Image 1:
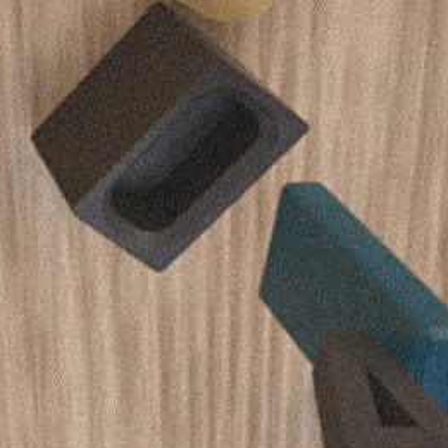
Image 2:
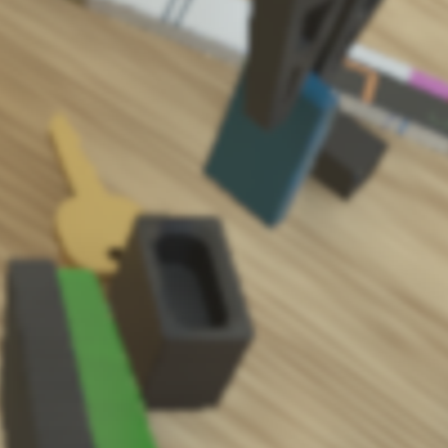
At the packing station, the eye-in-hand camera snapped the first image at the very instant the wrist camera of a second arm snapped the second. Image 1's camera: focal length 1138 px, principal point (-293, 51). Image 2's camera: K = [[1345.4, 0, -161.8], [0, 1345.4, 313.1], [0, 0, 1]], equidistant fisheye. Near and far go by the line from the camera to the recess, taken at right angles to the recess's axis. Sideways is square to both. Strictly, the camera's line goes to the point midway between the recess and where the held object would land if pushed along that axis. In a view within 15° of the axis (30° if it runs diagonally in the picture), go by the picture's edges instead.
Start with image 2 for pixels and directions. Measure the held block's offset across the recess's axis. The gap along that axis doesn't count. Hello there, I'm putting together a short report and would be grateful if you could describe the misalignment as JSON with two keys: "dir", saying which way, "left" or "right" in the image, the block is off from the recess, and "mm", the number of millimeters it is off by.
{"dir": "right", "mm": 2.0}
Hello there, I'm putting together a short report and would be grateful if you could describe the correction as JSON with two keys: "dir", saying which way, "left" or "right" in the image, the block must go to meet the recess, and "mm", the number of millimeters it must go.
{"dir": "left", "mm": 2.0}
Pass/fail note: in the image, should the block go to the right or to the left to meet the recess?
To the left
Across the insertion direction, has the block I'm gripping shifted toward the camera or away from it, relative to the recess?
It has shifted away from the camera.
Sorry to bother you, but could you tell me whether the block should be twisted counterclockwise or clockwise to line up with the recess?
Clockwise
